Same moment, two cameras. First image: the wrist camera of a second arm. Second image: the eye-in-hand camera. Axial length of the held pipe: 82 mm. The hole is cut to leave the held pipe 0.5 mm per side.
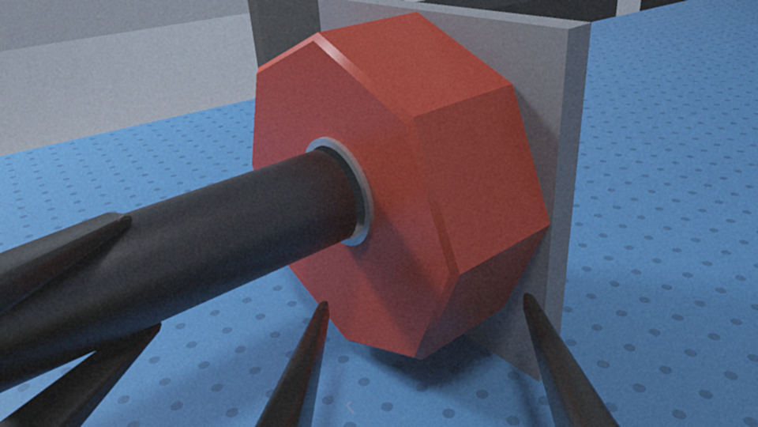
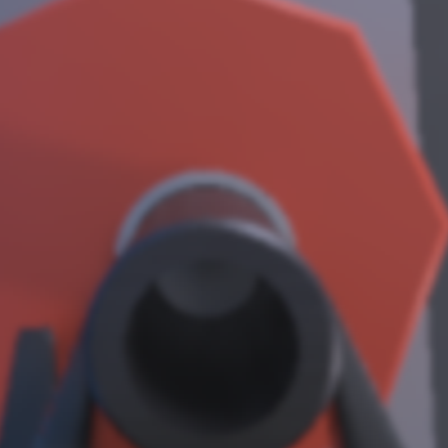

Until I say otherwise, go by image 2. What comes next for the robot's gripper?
It's lined up and straight, so push it straight in.
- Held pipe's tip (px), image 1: (328, 195)
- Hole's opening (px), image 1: (334, 193)
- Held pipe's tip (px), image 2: (206, 263)
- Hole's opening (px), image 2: (206, 262)
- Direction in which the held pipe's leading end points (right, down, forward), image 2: [0.07, 0.02, 1.00]
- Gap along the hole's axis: 2.0 mm
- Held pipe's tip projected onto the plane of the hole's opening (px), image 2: (206, 262)
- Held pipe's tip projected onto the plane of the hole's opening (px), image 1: (334, 193)
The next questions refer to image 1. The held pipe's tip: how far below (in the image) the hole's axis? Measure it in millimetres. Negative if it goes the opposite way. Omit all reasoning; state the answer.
0.0
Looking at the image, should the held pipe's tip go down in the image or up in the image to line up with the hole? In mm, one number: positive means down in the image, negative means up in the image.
0.0
